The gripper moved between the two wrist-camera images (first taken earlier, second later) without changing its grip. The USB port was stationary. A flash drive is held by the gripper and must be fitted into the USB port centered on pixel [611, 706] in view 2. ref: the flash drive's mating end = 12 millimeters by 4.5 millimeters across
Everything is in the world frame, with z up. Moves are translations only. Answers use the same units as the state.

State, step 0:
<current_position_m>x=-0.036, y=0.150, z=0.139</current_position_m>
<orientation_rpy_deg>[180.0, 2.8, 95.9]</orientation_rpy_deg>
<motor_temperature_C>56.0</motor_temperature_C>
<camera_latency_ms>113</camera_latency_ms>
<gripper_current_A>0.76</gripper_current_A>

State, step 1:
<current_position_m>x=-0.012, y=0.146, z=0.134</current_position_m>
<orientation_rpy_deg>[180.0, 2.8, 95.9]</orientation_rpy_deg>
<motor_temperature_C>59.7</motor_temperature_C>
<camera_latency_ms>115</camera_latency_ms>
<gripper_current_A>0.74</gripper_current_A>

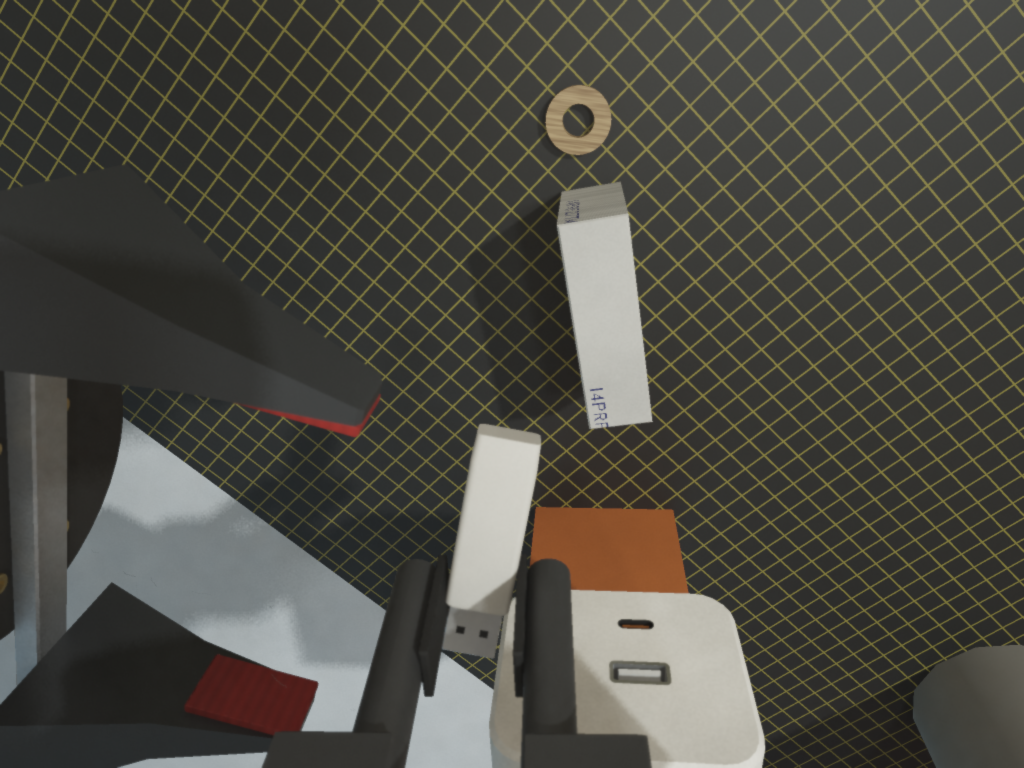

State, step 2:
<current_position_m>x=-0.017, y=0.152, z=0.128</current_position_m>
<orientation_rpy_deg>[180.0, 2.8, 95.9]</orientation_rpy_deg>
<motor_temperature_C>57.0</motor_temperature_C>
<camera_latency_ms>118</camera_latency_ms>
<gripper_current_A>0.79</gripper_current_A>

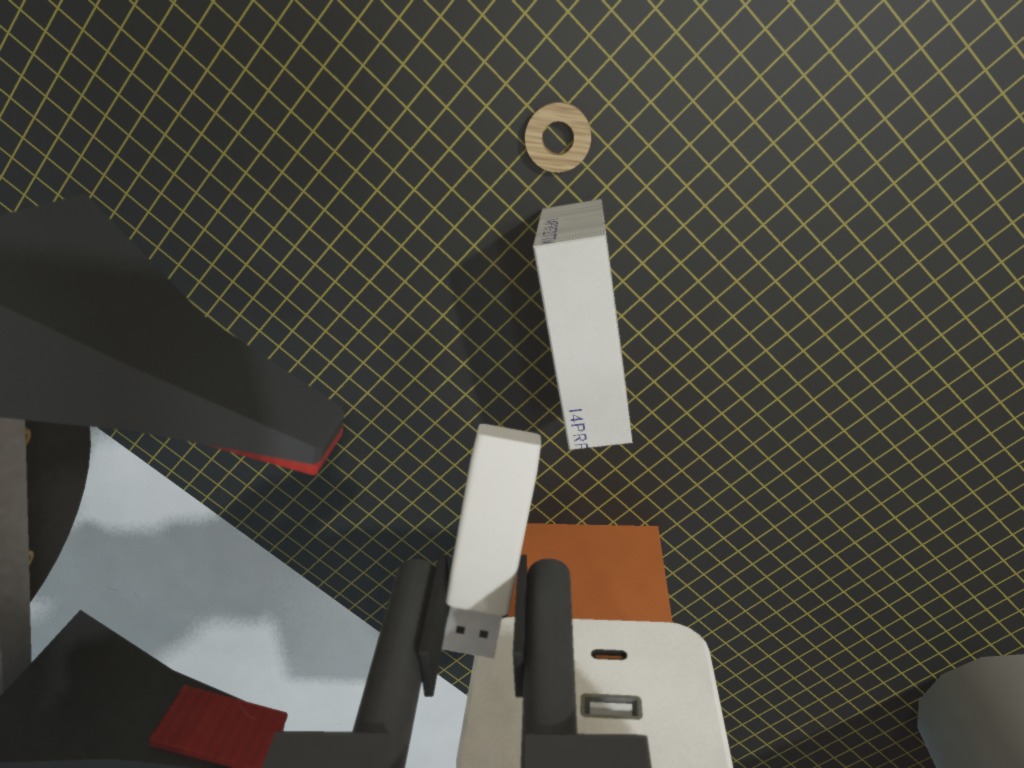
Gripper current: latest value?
0.79 A
